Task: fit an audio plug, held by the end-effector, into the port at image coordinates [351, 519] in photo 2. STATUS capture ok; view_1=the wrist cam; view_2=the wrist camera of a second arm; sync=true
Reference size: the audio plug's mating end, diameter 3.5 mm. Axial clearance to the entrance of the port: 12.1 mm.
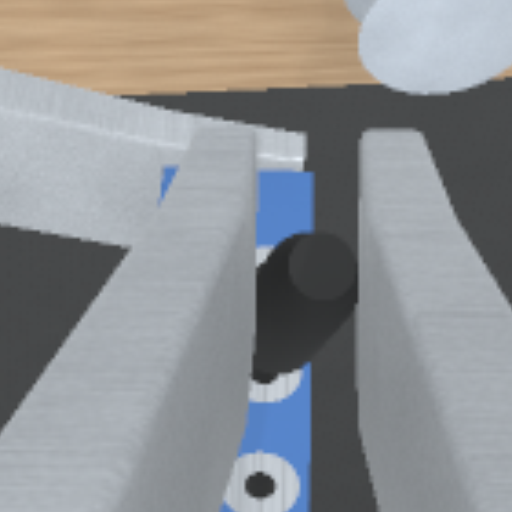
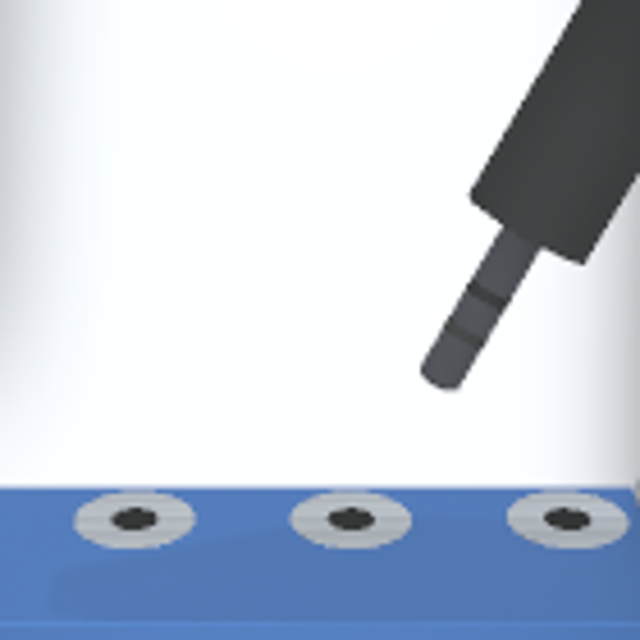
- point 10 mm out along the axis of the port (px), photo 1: (267, 321)
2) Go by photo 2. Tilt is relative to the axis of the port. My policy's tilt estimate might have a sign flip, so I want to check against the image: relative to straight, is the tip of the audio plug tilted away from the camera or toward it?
The tip is tilted toward the camera.
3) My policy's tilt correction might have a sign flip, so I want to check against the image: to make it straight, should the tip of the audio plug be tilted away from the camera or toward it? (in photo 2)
The tip should be tilted away from the camera.
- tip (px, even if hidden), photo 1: (262, 351)
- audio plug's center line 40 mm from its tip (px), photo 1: (312, 280)
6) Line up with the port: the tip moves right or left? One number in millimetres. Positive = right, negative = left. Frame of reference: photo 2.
-6
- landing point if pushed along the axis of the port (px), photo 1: (259, 412)
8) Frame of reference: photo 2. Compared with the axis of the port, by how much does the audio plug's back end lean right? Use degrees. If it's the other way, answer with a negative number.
28
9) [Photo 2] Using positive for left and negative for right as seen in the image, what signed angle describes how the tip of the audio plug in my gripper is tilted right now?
28°
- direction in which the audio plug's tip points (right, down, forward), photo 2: [-0.48, 0.86, 0.17]
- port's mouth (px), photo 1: (264, 372)
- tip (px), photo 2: (435, 383)
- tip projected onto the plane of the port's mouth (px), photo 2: (432, 522)
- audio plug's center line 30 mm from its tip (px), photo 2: (633, 47)
